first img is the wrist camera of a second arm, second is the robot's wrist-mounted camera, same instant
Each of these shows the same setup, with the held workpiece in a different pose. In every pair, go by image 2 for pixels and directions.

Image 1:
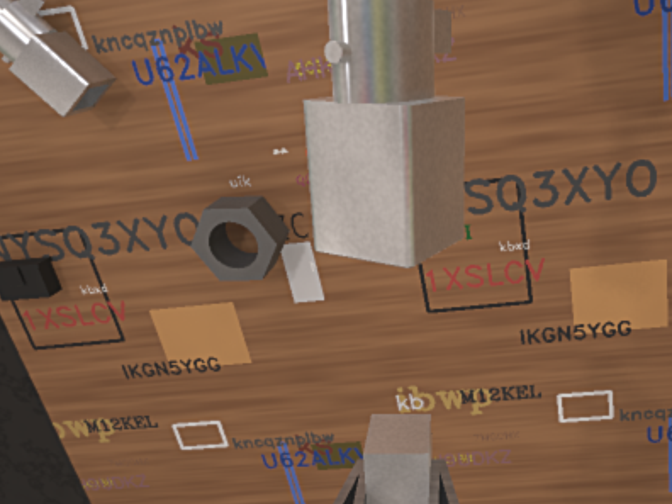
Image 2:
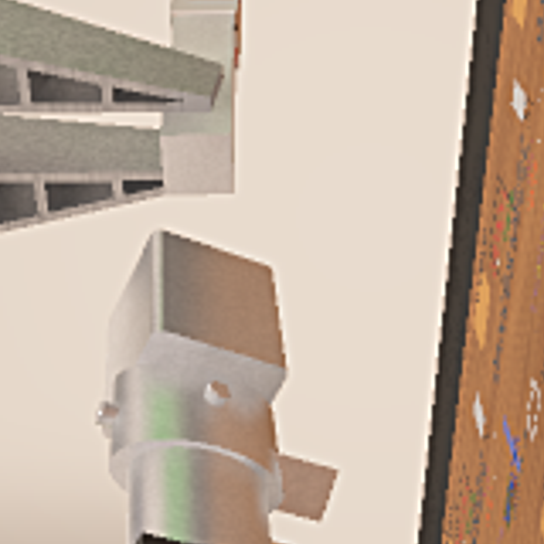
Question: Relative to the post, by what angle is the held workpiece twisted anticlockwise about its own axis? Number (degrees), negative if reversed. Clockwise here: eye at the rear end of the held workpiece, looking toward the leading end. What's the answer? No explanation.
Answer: -27.0
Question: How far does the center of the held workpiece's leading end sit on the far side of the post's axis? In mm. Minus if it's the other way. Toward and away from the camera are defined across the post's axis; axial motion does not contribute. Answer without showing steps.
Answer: 0.2
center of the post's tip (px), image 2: [197, 165]
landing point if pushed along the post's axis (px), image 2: [198, 166]

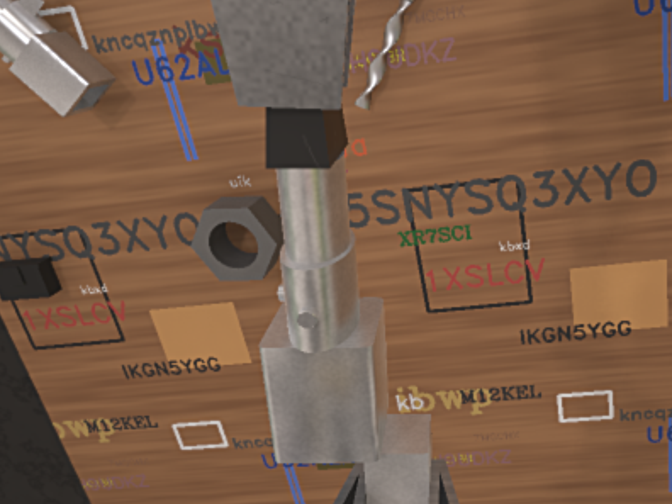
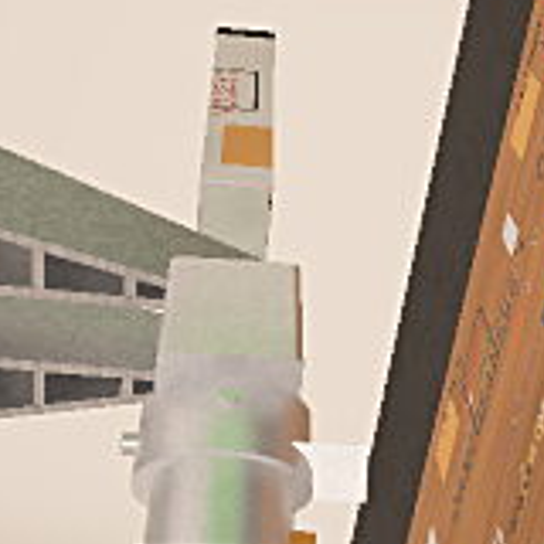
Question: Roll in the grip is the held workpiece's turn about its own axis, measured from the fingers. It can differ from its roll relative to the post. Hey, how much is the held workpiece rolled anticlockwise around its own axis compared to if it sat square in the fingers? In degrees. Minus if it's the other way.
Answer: -6.0
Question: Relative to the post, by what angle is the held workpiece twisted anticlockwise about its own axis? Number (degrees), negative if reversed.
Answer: 0.6
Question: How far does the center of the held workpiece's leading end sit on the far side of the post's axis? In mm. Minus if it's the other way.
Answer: -12.2
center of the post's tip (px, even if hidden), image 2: [223, 378]
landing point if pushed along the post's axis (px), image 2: [232, 312]

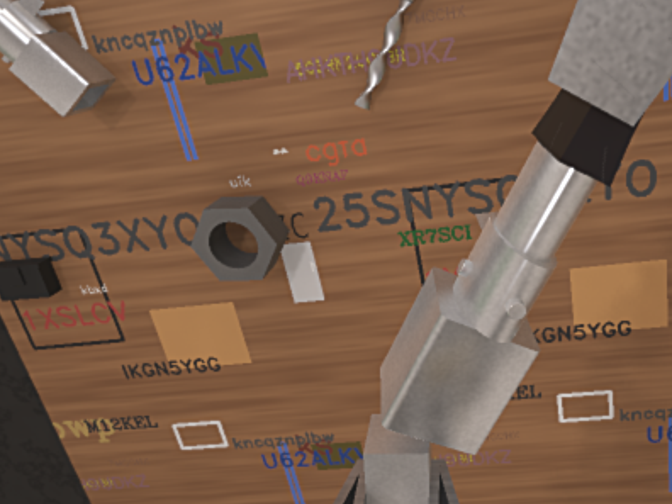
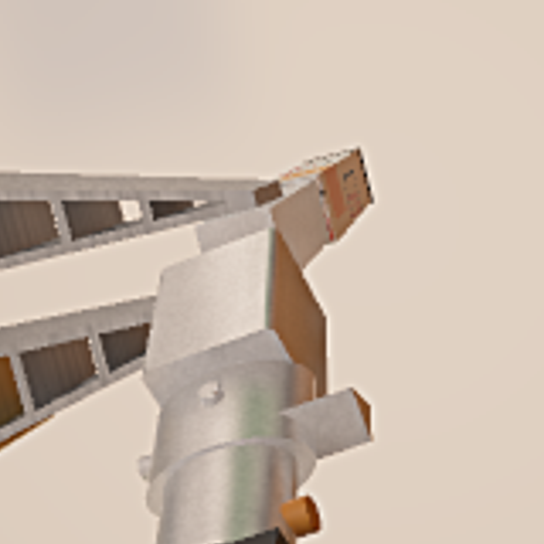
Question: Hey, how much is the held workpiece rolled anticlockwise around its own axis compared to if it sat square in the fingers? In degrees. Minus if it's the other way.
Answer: 23.0
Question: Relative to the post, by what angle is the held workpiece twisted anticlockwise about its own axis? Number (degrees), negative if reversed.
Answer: 7.6
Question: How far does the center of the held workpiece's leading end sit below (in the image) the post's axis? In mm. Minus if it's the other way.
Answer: 5.2
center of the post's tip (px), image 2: [241, 255]
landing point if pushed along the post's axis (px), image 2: [251, 289]

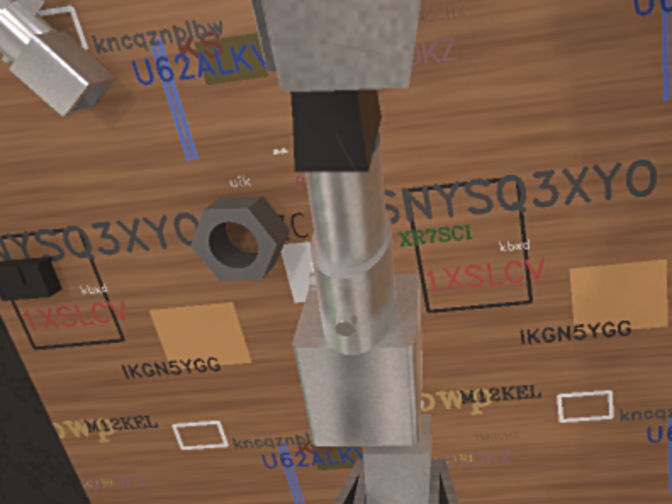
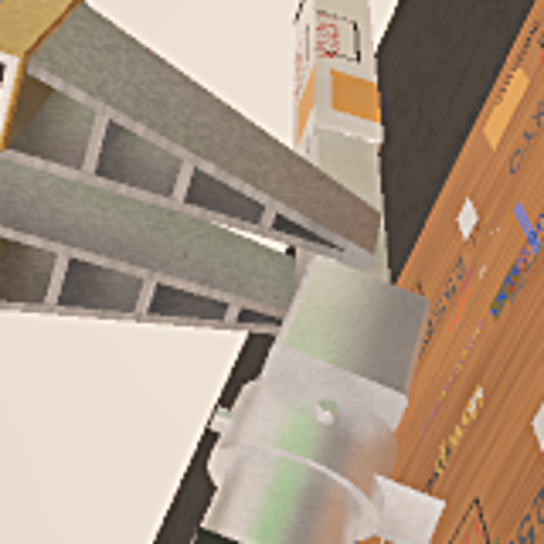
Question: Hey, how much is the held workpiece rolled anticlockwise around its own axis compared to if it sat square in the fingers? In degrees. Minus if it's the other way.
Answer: -19.5
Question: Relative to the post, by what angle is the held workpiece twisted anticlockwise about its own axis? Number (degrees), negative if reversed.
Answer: 0.5
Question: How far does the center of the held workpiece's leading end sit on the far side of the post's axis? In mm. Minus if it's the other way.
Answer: -4.6
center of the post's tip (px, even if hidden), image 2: [342, 325]
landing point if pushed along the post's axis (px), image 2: [352, 301]

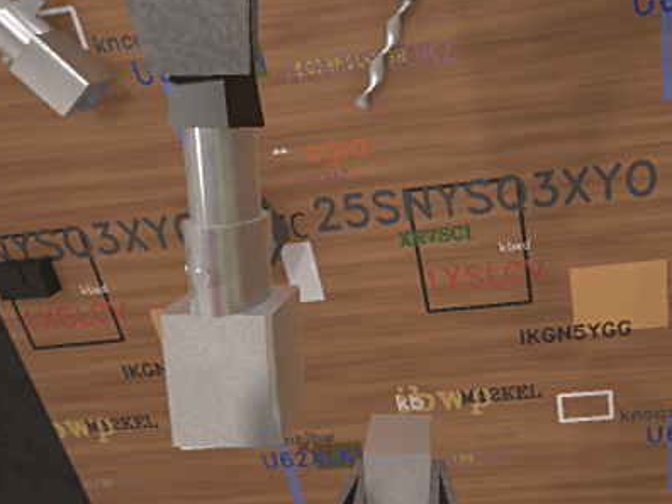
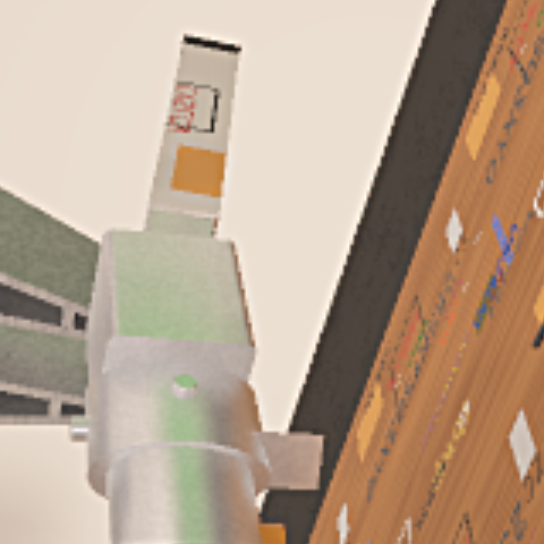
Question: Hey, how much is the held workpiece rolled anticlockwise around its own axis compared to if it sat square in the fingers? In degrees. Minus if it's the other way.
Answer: -14.3
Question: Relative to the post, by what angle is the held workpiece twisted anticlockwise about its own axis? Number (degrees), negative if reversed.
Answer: -0.8
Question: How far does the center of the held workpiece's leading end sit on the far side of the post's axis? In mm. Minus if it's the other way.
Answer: -28.4
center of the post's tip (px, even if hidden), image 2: [148, 416]
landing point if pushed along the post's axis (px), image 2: [163, 270]

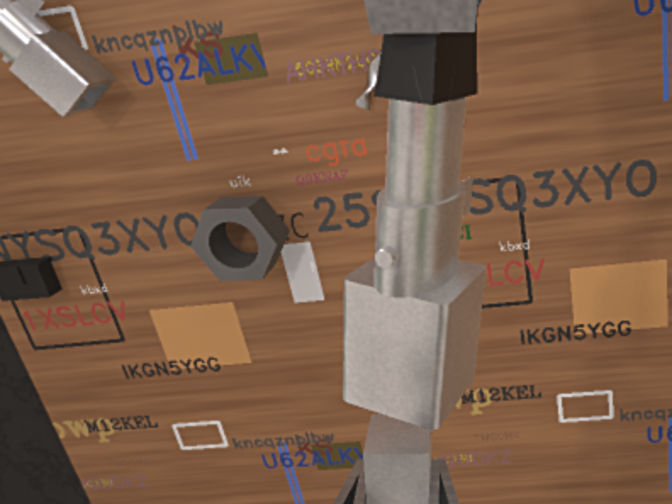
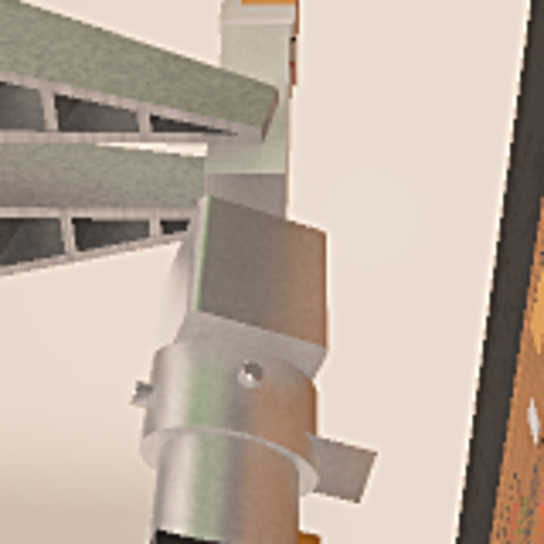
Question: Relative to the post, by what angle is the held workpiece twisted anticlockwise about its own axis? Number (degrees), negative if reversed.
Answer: -22.5
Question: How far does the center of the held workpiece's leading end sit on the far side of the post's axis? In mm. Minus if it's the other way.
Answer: 2.6
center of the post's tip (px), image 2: [245, 207]
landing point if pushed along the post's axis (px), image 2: [247, 222]
